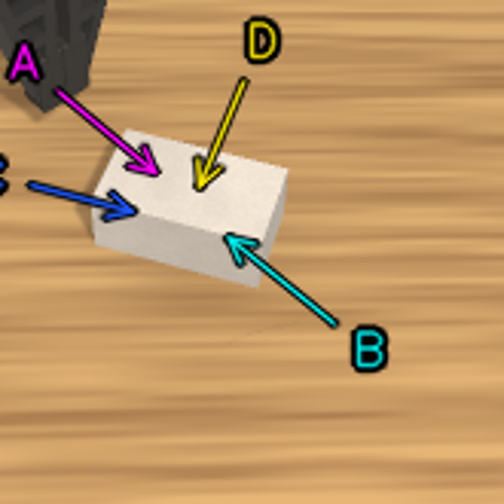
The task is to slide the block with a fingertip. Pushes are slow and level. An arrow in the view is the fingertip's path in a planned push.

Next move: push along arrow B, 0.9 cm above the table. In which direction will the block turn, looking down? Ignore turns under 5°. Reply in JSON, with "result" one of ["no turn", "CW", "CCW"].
{"result": "no turn"}

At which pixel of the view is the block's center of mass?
(190, 207)

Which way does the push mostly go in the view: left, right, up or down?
left
